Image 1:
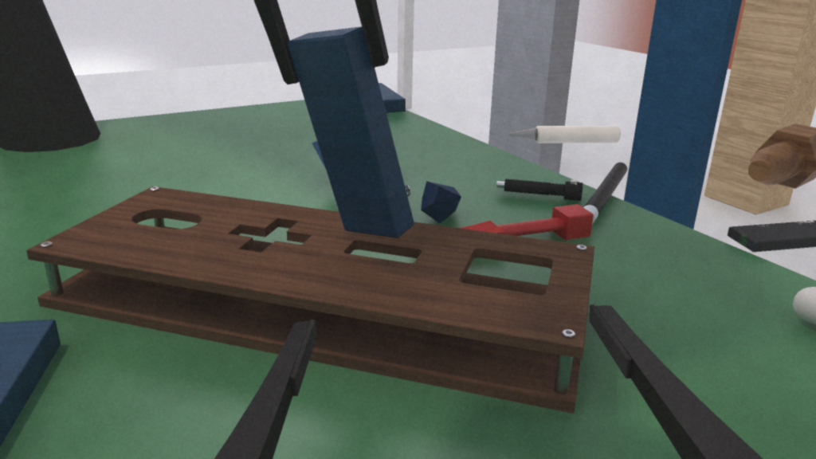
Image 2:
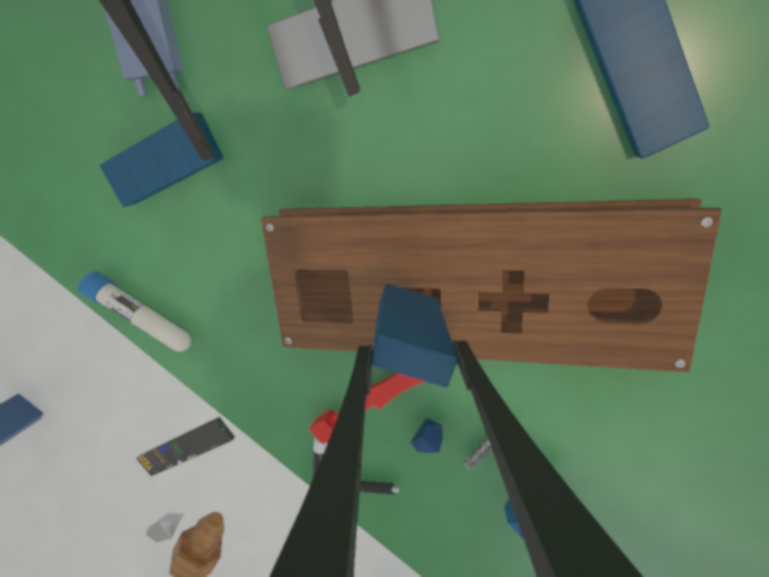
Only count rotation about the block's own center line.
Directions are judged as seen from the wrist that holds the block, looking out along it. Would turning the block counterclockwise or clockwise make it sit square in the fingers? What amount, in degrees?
counterclockwise, 21 degrees

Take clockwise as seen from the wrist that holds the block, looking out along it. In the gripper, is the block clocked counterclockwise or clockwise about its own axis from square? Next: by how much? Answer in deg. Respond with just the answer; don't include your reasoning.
clockwise, 21 degrees

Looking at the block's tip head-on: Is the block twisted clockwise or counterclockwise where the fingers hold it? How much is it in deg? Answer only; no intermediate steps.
counterclockwise, 21 degrees
